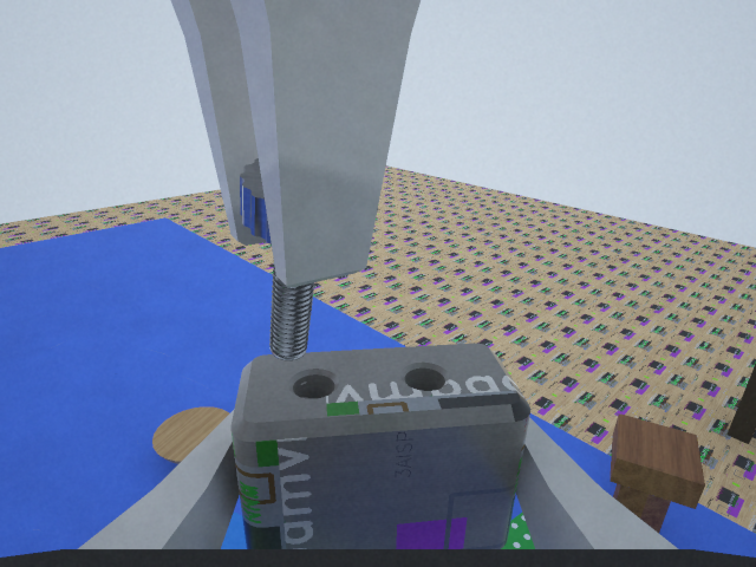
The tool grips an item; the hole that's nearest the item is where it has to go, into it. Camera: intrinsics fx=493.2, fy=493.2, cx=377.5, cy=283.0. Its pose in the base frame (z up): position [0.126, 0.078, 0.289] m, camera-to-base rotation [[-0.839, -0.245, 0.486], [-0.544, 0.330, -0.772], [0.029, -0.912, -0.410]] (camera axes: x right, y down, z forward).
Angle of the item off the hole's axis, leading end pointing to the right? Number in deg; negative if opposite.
-6.1
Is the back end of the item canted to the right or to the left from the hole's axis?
right
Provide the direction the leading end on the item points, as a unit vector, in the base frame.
[0.25, -0.13, -0.96]
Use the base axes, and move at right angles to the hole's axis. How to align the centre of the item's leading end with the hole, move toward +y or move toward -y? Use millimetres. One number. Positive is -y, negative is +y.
3.5
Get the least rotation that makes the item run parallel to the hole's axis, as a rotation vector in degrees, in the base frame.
[7, 15, 0]
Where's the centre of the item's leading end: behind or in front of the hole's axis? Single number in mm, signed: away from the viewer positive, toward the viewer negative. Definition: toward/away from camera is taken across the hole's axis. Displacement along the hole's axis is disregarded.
-1.3
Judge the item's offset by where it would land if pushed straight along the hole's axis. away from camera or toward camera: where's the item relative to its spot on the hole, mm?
toward camera, 1.3 mm
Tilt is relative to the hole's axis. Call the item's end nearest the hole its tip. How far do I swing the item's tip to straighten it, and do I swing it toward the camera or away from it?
15.6°, toward the camera
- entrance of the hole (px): (313, 383)
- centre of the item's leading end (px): (288, 347)
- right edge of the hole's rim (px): (334, 381)
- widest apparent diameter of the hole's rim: 42 px
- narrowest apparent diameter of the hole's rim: 25 px
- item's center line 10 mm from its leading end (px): (292, 300)
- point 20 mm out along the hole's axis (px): (309, 273)
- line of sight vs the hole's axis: 54.5°
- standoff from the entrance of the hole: 8.0 mm
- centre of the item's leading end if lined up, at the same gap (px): (312, 341)
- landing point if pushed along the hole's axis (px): (291, 389)
